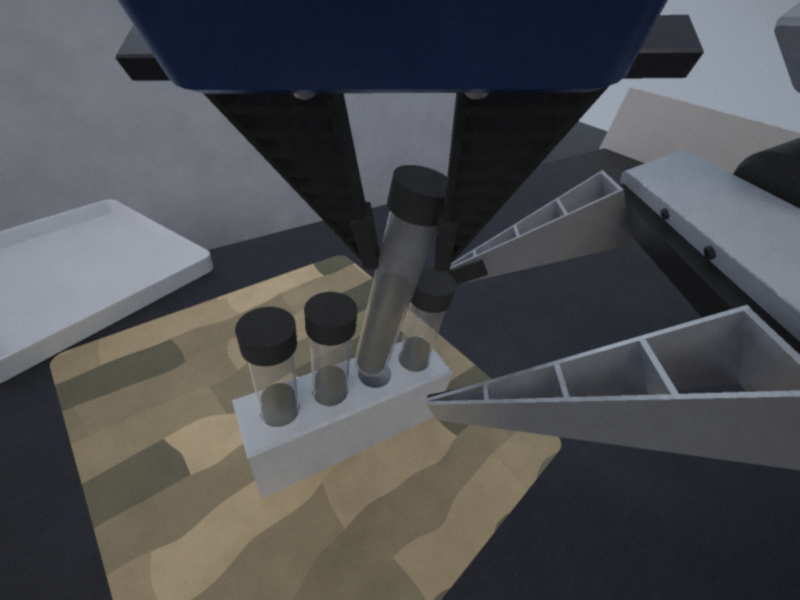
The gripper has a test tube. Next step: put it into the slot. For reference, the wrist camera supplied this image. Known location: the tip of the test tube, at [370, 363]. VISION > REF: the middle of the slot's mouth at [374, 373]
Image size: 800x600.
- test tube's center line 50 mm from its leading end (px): [387, 308]
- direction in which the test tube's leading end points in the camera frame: [-0.22, 0.69, 0.69]
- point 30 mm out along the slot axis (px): [379, 342]
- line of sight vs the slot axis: 37°
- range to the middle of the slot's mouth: 22.7 cm
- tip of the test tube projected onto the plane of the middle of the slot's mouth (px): [369, 372]
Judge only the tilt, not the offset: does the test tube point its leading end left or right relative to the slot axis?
left
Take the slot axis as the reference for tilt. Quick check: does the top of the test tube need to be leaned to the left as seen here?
Yes.
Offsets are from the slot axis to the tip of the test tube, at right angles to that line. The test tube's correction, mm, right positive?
3 mm
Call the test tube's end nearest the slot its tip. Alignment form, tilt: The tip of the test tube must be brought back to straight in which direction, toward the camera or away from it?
The tip must be brought back 2° toward the camera.
